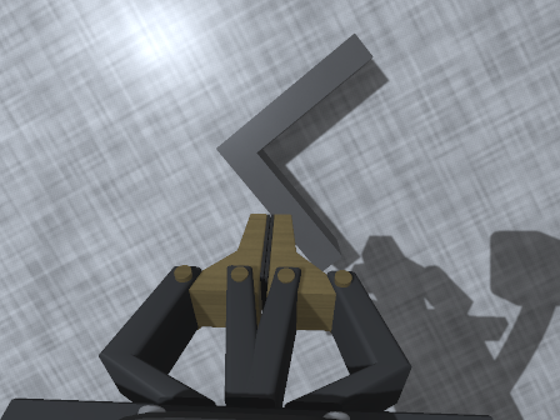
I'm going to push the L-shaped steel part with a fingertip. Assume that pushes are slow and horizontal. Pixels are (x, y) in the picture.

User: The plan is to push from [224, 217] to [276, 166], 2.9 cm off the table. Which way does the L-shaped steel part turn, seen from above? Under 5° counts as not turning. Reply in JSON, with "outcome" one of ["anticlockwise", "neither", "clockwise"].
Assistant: {"outcome": "neither"}
